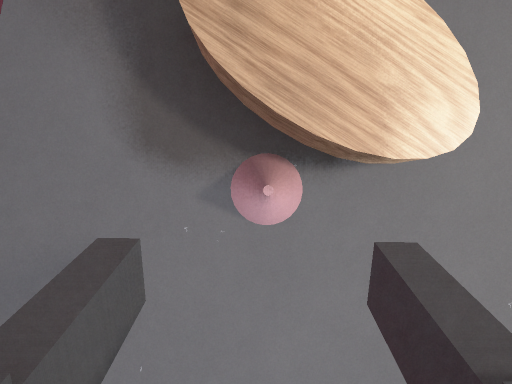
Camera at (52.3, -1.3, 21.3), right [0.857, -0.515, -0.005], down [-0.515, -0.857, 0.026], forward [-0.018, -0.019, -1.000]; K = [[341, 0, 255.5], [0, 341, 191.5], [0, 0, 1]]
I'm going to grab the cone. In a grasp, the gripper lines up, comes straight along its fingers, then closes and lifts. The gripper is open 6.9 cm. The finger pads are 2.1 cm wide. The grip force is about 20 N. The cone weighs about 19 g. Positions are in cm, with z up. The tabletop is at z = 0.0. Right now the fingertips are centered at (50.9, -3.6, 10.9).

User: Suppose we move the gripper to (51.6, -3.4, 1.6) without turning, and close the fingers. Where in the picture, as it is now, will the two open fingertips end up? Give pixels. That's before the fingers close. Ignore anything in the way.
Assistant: (206, 219) and (326, 220)

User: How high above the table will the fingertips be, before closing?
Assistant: 1.6 cm

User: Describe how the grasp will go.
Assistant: It slips out as the fingers close.

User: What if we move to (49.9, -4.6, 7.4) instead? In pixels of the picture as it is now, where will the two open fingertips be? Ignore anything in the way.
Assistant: (163, 282) and (332, 284)

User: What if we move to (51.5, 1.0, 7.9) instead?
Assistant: (121, 142) and (297, 144)

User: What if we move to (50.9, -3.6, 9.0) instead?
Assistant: (161, 255) and (351, 258)

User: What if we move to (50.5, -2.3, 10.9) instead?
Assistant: (110, 239) and (336, 242)
